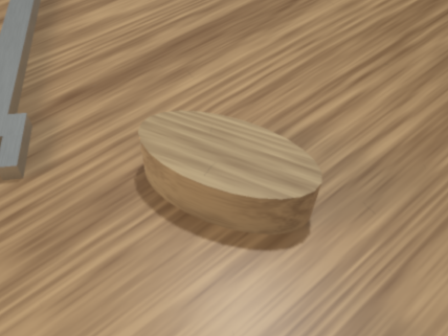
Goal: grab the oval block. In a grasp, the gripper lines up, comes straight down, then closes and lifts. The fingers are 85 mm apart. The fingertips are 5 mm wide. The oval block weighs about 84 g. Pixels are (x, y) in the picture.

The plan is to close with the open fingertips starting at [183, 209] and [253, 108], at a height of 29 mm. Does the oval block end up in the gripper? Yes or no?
Yes
